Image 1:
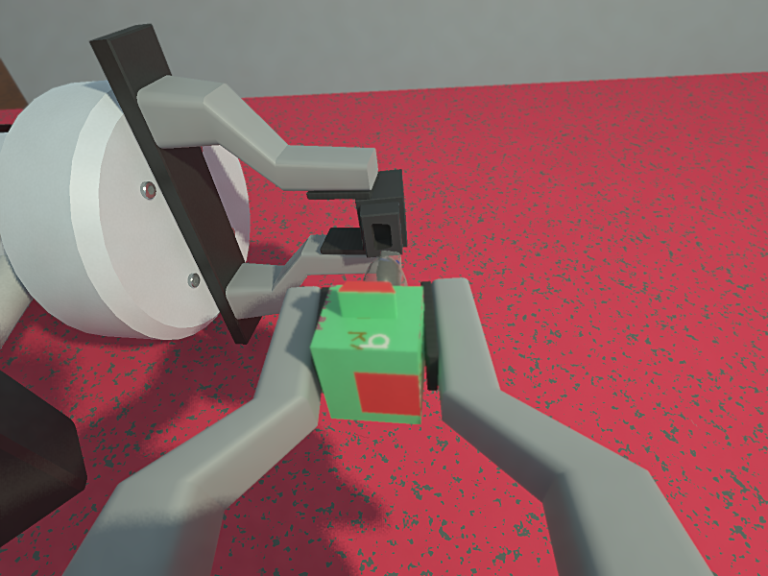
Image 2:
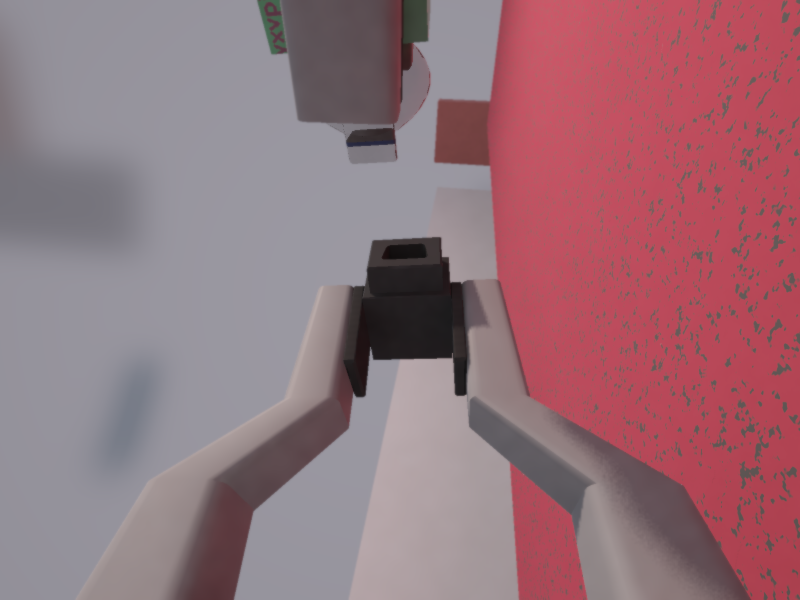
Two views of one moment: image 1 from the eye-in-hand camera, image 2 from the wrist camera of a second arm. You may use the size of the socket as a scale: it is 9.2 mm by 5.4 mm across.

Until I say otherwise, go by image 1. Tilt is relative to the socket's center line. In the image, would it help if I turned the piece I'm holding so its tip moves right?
No
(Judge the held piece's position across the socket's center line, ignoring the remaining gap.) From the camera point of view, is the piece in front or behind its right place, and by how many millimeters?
In front, 4.5 mm
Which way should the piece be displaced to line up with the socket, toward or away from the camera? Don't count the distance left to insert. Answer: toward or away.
away
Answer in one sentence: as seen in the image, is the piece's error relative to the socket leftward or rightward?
Its error is rightward.
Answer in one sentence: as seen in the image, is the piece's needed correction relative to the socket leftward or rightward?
Its needed correction is leftward.
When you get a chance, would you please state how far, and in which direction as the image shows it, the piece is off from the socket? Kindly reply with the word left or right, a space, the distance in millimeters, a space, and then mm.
right 2.6 mm
